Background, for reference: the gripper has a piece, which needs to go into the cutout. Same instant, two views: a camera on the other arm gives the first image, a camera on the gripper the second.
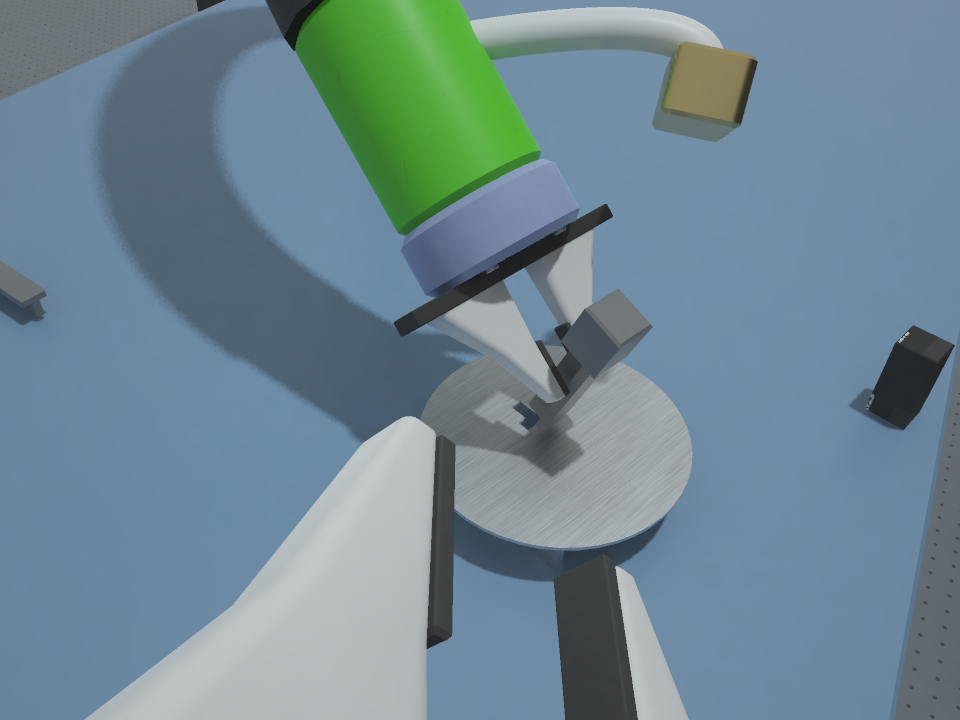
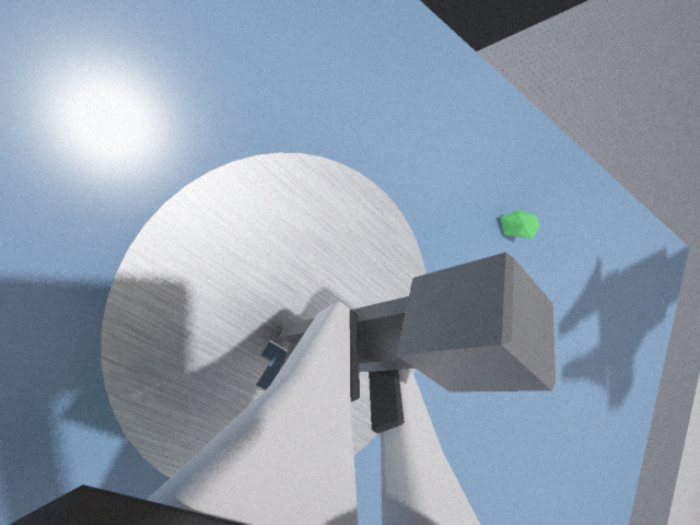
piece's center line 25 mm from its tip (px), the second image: [347, 346]
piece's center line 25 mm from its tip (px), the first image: [565, 384]
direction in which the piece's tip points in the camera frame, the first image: [-0.30, 0.50, 0.81]
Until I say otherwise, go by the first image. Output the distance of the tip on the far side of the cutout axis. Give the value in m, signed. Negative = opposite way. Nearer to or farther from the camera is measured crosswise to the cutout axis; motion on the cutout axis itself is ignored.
-0.0042
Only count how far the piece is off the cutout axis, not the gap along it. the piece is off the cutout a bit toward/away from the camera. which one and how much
toward, 4.2 mm
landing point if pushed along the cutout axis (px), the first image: [540, 421]
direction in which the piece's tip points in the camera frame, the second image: [-0.68, 0.25, 0.69]
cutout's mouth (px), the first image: [528, 412]
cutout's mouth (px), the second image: [274, 370]
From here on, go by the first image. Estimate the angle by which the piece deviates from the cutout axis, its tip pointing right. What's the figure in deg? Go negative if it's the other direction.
-18
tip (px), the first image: [541, 414]
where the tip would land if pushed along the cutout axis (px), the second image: [286, 349]
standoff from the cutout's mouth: 0.0042 m
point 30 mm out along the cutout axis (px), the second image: [321, 411]
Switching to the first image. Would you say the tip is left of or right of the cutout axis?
right
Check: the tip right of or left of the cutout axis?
right
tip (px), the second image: [291, 353]
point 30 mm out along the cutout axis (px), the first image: [532, 357]
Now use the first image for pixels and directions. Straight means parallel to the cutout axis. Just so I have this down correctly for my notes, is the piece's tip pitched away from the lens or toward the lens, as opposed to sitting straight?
Away
